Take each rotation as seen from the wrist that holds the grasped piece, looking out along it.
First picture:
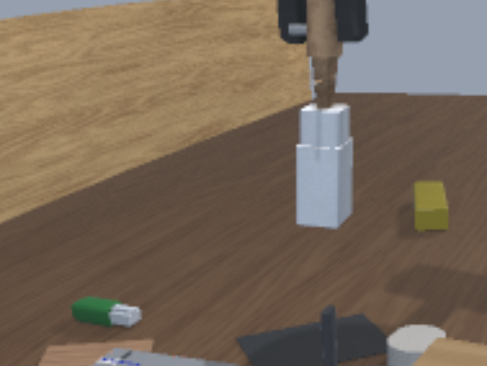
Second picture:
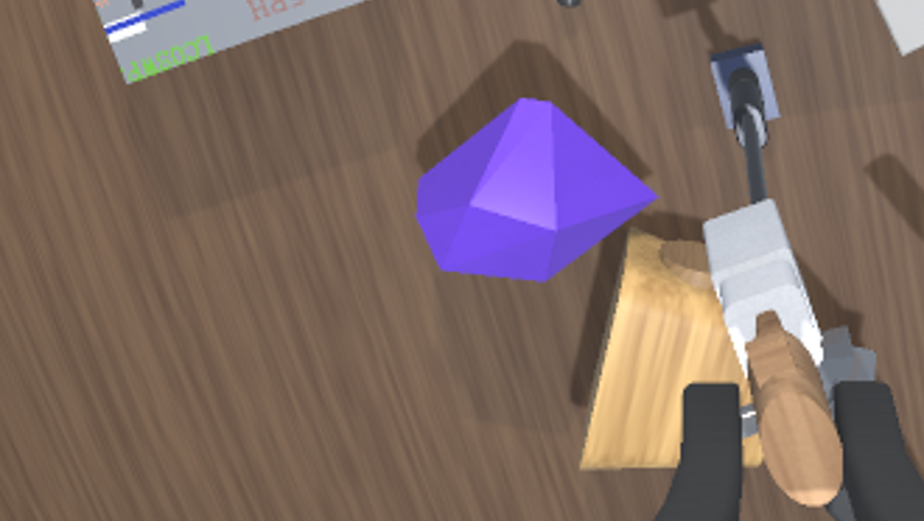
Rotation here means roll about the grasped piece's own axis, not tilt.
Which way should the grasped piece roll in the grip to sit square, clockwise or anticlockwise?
clockwise
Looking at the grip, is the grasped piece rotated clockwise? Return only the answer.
no
